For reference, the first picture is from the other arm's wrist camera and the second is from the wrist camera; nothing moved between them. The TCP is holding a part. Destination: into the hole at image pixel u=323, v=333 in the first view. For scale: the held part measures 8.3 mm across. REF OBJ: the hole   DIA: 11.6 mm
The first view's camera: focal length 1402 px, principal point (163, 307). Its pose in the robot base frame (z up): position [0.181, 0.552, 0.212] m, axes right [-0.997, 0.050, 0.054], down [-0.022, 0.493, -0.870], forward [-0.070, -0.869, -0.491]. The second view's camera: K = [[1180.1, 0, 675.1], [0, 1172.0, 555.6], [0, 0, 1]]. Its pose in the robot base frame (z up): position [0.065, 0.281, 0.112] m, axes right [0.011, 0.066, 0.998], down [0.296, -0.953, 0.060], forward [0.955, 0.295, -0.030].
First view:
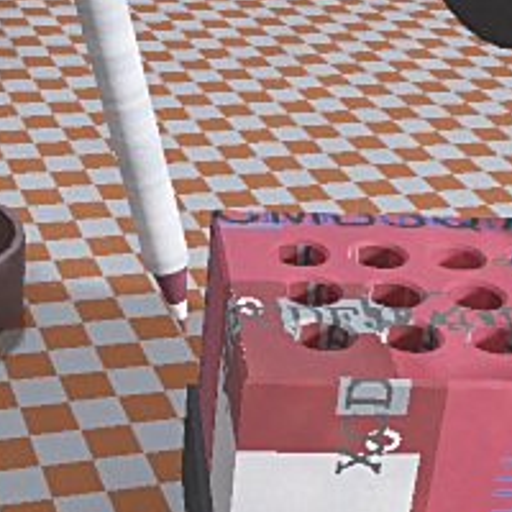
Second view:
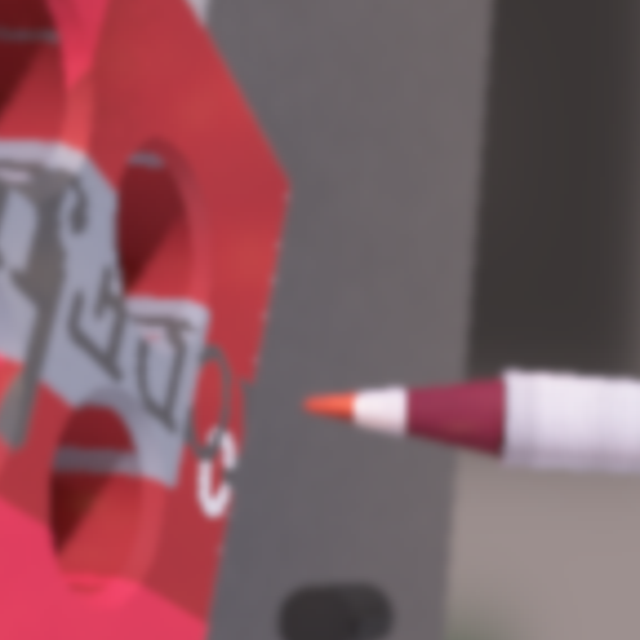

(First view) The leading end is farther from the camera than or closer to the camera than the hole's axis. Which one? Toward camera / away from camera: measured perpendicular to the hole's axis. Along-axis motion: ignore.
closer

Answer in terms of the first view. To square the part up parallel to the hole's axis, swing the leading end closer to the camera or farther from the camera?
closer

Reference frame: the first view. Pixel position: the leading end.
(185, 332)

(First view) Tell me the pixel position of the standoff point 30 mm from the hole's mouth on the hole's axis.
(341, 193)

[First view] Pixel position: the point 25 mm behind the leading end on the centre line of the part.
(157, 225)

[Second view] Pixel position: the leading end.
(305, 405)

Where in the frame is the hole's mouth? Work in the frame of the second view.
(166, 248)

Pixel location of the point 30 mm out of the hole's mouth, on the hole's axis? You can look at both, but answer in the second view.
(634, 272)

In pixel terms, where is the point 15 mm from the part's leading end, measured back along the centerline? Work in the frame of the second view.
(481, 417)

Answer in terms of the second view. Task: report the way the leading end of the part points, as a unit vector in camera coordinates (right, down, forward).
[-0.97, -0.04, -0.26]

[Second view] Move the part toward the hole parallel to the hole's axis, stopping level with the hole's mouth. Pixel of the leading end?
(302, 405)

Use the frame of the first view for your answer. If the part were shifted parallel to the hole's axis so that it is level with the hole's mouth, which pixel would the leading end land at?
(185, 333)

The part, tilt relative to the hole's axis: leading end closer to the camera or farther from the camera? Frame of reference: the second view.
closer

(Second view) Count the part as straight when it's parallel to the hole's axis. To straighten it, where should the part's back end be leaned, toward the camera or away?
It should be leaned toward the camera.
